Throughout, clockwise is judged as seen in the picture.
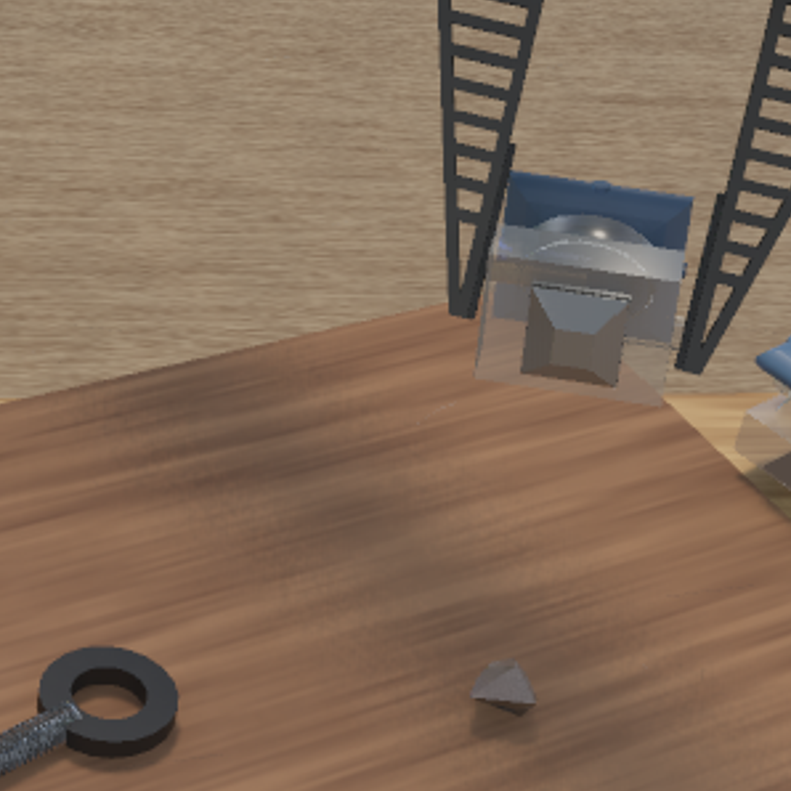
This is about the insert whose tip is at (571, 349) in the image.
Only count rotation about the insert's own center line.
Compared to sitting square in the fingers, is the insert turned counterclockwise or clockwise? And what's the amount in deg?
counterclockwise, 5.6 deg

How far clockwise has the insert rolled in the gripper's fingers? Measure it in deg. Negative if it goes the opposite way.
-5.6
